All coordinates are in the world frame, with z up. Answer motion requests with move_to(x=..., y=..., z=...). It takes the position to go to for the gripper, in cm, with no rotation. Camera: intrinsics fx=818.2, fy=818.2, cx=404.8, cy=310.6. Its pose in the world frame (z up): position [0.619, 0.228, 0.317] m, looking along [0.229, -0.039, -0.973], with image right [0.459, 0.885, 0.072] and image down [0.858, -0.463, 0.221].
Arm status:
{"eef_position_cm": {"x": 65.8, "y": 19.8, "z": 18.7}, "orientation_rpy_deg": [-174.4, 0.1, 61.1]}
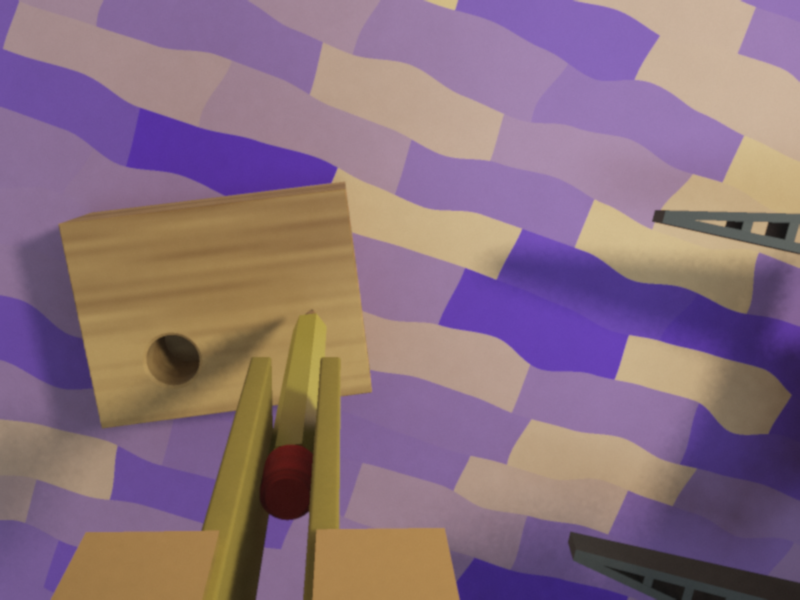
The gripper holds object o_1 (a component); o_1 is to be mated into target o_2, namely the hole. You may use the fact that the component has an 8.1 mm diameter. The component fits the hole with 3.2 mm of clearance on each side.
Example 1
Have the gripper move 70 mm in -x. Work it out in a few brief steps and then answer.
Now at {"x": 65.8, "y": 19.8, "z": 18.7}
Move by {"x": -7.0, "y": 0.0, "z": 0.0}
x: 65.8 - 7.0 = 58.8
y: 19.8 + 0.0 = 19.8
z: 18.7 + 0.0 = 18.7
Answer: move_to(x=58.8, y=19.8, z=18.7)
